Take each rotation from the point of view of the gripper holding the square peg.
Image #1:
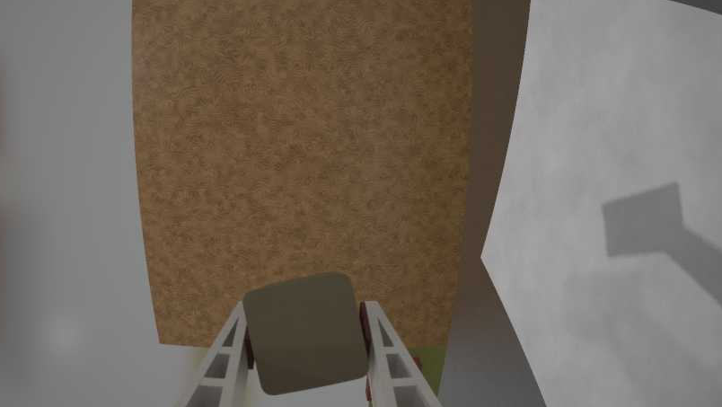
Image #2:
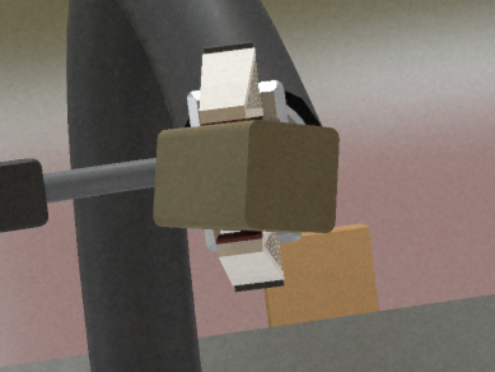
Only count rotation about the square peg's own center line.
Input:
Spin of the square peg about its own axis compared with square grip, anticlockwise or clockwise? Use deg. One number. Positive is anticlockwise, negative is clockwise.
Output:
12
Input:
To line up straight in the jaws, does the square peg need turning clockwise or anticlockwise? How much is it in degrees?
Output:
clockwise, 12°
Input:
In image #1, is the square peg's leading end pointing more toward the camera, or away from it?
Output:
away
